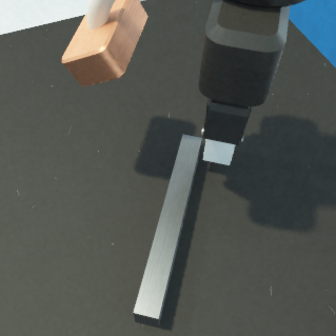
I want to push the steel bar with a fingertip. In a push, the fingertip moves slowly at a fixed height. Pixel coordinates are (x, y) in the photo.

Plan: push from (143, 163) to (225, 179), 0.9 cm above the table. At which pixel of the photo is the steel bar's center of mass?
(171, 221)

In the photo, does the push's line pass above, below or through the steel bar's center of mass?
Above it

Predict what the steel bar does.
It slides, and turns clockwise by about 35° (seen from above).
